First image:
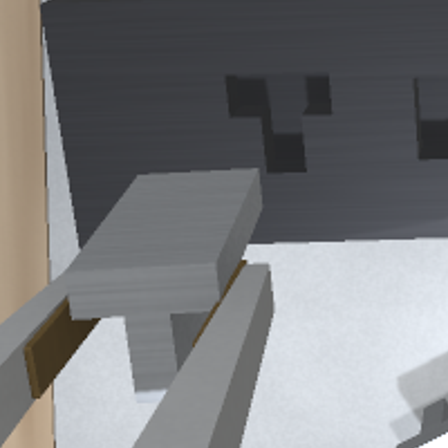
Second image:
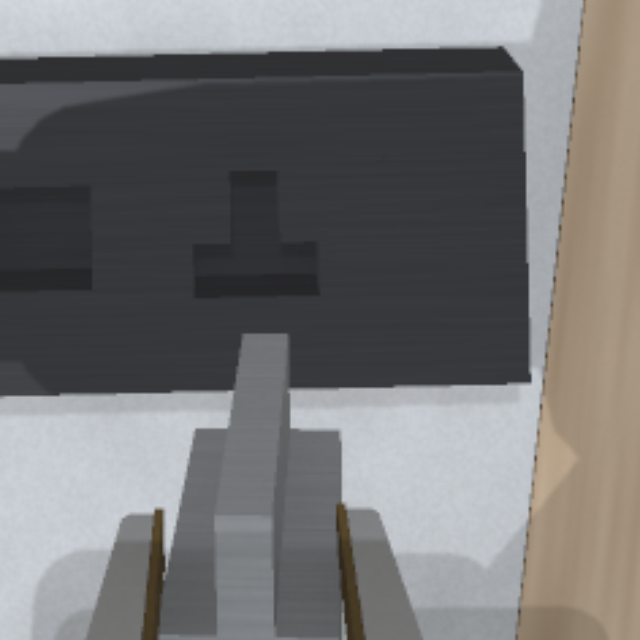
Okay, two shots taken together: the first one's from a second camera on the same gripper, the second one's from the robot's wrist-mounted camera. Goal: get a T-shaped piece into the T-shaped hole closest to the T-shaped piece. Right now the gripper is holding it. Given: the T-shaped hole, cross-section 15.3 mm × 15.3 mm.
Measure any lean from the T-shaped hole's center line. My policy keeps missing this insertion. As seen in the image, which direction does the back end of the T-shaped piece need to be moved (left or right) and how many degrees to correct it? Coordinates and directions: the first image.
Left, 4 degrees
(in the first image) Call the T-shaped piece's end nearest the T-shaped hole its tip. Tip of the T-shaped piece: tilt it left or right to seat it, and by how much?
Right by 4°
